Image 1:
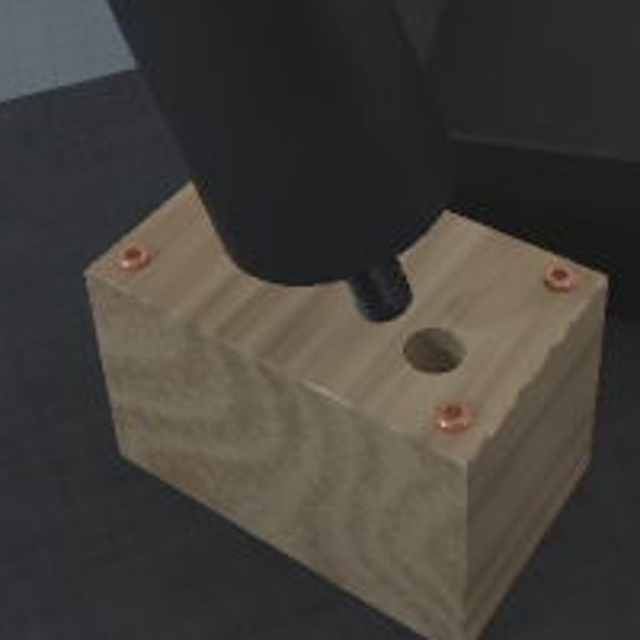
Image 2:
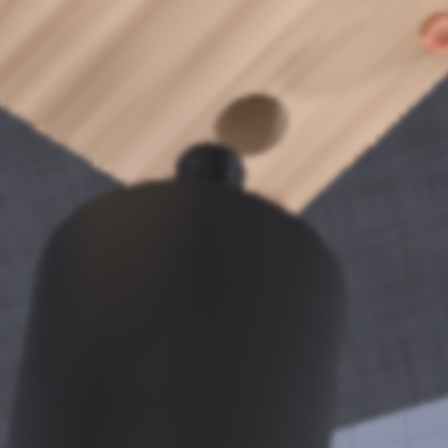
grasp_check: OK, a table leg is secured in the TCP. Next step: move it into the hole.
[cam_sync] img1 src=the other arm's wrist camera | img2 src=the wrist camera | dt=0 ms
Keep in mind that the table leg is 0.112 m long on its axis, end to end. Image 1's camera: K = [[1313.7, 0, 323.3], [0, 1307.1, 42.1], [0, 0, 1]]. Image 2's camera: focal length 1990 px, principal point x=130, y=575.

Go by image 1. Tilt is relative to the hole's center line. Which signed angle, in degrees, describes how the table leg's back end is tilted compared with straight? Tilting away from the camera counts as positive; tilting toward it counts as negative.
-3°

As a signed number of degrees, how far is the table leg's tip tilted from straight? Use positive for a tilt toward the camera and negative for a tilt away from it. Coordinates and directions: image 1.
-3°

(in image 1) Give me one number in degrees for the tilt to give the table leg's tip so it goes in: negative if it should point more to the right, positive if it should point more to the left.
+16°

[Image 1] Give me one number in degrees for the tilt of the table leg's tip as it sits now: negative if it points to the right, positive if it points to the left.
-16°

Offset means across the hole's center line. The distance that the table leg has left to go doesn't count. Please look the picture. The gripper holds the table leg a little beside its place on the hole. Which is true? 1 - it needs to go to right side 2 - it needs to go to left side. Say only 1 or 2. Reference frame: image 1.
1

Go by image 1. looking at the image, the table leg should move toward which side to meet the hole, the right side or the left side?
the right side
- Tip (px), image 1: x=386, y=302
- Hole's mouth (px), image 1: x=434, y=350
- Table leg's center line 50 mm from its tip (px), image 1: x=261, y=23
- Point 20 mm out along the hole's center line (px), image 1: x=434, y=245
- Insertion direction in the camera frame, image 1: [0.04, 0.83, 0.55]
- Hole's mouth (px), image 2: x=251, y=125
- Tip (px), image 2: x=211, y=168
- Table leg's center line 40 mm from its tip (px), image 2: x=171, y=427
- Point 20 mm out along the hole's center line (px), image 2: x=288, y=239
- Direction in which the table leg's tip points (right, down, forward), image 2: [0.12, -0.76, 0.64]
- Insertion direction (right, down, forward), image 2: [-0.16, -0.75, 0.64]
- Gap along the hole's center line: 9 mm
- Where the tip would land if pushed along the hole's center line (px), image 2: x=196, y=119
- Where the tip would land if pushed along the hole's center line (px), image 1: x=387, y=347

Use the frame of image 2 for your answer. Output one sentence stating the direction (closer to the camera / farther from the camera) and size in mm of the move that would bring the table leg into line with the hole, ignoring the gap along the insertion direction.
Move it 3 mm farther from the camera.

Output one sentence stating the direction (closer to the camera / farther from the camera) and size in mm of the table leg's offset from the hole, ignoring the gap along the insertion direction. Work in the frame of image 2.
The table leg is 3 mm closer to the camera.
